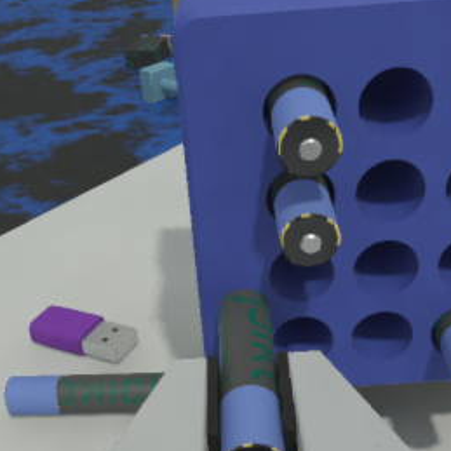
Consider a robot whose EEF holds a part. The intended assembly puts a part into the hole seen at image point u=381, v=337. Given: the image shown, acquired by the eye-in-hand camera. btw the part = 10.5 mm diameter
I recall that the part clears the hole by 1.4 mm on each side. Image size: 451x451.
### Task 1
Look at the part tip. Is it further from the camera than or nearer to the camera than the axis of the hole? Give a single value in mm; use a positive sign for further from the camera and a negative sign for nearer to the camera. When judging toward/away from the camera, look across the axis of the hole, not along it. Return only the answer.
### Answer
-15.3

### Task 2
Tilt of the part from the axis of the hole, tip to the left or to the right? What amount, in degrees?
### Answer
0°

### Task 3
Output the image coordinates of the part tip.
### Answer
[244, 309]

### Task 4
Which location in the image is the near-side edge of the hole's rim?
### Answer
[378, 312]

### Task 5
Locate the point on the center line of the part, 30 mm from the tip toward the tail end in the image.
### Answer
[250, 408]

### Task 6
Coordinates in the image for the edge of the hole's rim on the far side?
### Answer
[385, 360]

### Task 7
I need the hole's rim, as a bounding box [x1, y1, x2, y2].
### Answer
[351, 311, 412, 361]

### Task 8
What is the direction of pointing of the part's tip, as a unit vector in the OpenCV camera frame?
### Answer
[-0.01, -0.59, 0.81]

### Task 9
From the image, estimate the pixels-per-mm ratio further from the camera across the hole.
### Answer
3.7

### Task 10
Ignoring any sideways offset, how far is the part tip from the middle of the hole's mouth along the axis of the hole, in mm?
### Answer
2.2 mm

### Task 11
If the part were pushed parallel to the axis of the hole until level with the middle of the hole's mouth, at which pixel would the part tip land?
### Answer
[243, 303]
